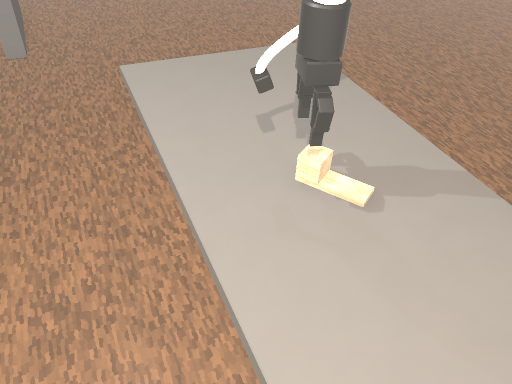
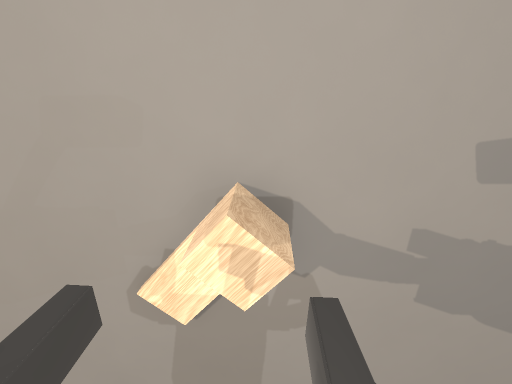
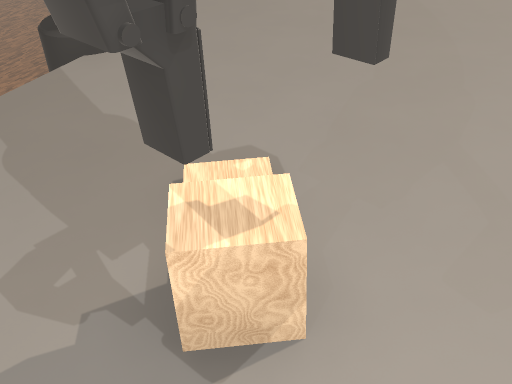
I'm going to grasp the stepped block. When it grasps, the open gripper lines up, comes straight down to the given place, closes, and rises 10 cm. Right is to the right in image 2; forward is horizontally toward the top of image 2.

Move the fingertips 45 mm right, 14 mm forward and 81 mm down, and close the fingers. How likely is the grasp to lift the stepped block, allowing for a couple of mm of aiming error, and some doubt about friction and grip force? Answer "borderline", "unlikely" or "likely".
unlikely
